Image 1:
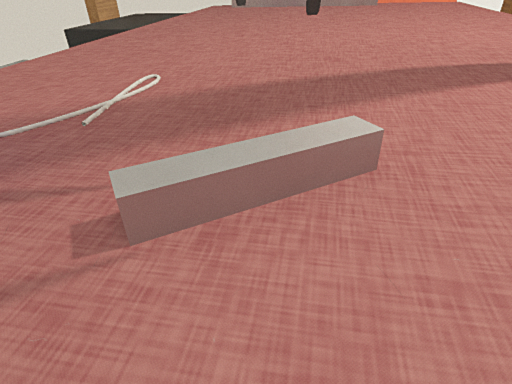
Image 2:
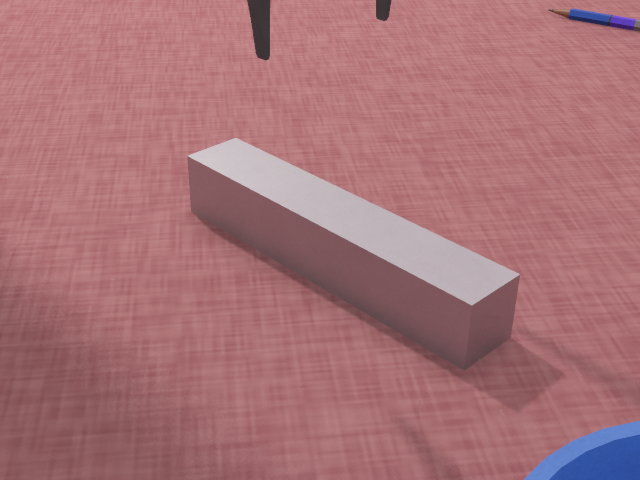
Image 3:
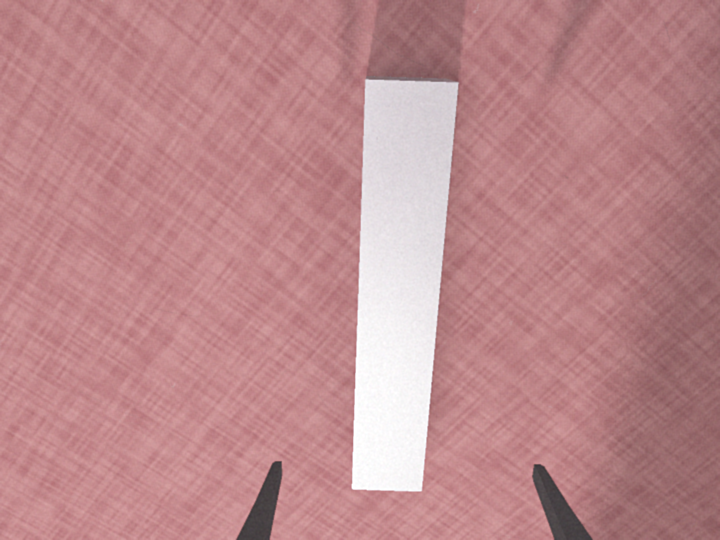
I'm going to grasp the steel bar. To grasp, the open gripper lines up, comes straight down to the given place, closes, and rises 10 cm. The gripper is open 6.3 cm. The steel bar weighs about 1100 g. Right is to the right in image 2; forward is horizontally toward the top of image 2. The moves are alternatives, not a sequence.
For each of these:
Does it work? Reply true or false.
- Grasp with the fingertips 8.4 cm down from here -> true
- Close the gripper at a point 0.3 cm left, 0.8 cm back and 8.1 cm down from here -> true
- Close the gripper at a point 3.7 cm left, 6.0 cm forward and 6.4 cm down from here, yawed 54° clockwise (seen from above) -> false
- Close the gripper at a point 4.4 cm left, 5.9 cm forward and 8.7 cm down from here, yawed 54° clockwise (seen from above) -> false
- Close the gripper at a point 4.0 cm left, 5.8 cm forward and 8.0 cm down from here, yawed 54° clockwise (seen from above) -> false
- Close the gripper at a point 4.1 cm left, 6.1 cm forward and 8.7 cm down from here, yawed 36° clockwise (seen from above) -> false
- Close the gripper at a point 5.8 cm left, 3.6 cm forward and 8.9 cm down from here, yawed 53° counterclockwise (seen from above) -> false
